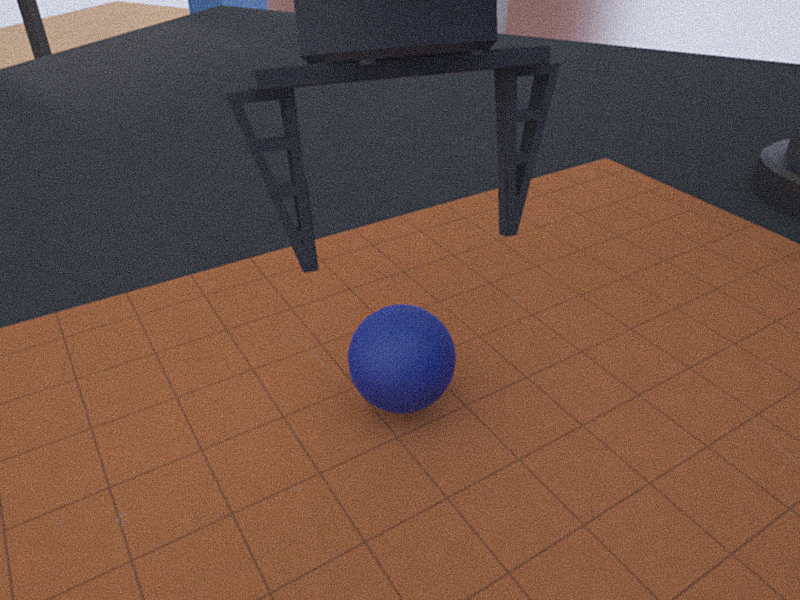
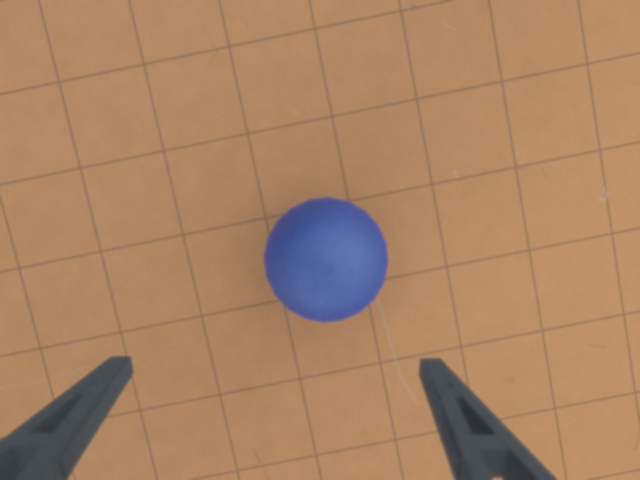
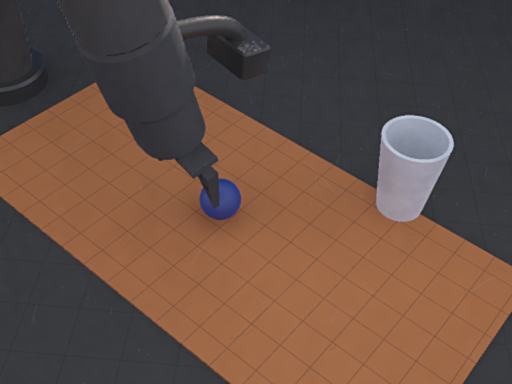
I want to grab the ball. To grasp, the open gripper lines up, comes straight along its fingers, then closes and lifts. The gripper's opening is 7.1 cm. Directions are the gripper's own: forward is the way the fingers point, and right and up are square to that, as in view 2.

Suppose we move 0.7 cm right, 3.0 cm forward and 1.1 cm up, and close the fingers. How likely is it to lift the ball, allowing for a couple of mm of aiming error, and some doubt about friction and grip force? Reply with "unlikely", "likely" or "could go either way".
likely

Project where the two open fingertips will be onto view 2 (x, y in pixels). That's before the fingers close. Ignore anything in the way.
[190, 274] and [424, 276]

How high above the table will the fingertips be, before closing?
2.1 cm

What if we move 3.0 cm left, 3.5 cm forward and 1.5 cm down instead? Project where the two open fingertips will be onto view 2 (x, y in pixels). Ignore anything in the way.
[89, 339] and [303, 340]
